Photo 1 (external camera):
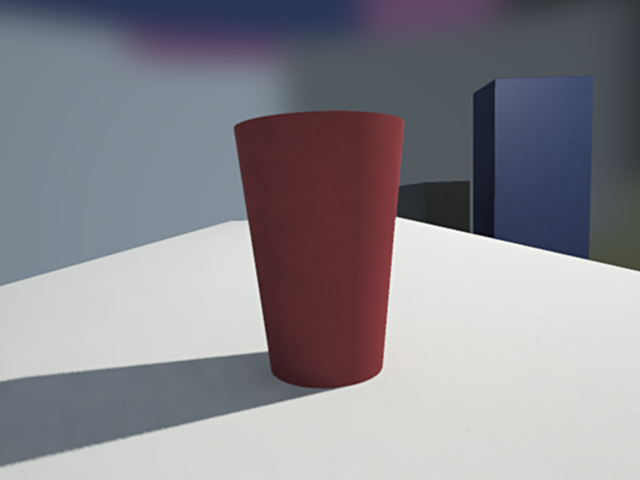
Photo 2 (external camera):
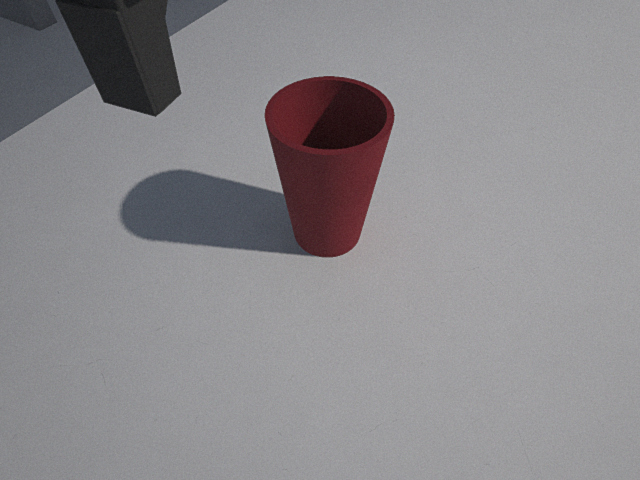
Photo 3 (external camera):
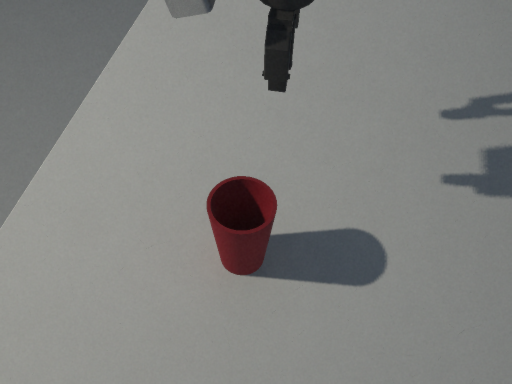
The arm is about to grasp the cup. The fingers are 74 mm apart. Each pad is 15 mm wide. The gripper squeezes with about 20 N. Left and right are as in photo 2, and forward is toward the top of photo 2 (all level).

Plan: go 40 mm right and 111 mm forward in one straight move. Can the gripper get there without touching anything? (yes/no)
yes
